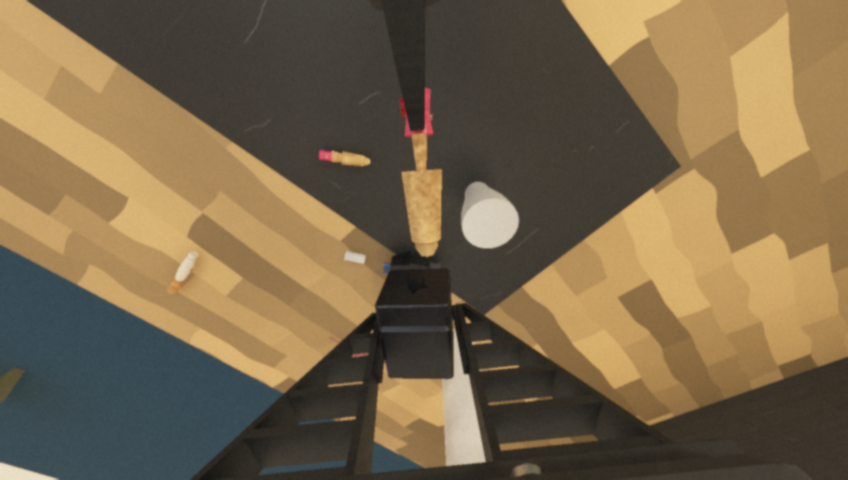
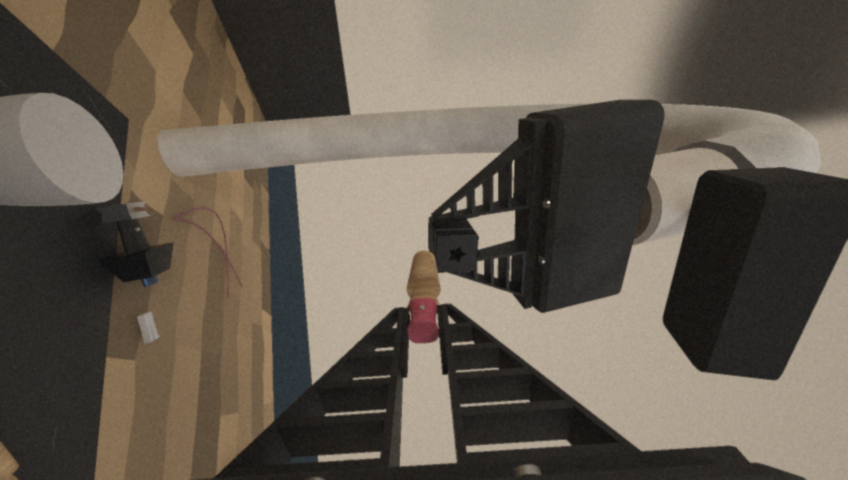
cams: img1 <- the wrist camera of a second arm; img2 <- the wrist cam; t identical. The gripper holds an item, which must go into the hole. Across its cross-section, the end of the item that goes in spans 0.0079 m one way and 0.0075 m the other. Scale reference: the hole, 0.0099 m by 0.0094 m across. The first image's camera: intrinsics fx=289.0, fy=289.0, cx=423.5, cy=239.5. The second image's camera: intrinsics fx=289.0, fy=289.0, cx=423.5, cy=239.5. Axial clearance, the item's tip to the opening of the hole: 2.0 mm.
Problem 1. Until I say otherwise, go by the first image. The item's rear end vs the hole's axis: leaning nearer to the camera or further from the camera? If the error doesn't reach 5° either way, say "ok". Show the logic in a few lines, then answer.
Leading end at (427, 254)
30 mm back along its center line: (421, 168)
If it were straight, that would be at (419, 170)
The difference has a component of 1.9 px further from the camera
At about 0.48 px/mm, that's 1.9 / 0.48 = 4.0 mm
Its rear end leans asin(4.0 / 30) = 8° that way, so its leading end points nearer to the camera
Final answer: further
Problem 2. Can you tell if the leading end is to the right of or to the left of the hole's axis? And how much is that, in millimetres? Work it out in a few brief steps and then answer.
Leading end at (427, 254), hole at (415, 285)
Gap along the axis ≈ 2.0 mm
Pushed straight in, it lands at (427, 259)
Its miss has a component of 15.0 px to the right
Scale that way ≈ 2.99 px/mm
Offset = 15.0 / 2.99 = 5.0 mm
Final answer: right, 5.0 mm
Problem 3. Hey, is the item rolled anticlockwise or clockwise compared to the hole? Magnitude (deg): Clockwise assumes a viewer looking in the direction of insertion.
anticlockwise, 6°
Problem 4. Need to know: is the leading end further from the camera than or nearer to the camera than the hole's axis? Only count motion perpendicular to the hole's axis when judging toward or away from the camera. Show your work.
The first image: leading end at (427, 254), hole at (415, 285)
The second image: leading end at (423, 254), hole at (456, 254)
Let g be the gap along the axis, d the offset away from the first image's camera, and s the offset to the right in the first image
s ≈ 5.0 mm
In the first image it looks 10.1 mm out along the axis: 0.86 g + 0.51 d - 0.02 s = 10.1
In the second image it looks -14.3 mm across the axis (right is positive): -0.96 d + 0.29 s = -14.3
Solving: g = 2.1 mm, d = 16.4 mm
Final answer: further
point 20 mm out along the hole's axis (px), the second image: (467, 276)
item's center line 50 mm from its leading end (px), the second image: (423, 326)
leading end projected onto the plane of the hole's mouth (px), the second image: (423, 252)
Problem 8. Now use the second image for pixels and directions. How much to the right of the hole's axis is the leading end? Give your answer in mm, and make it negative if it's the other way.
-15.1
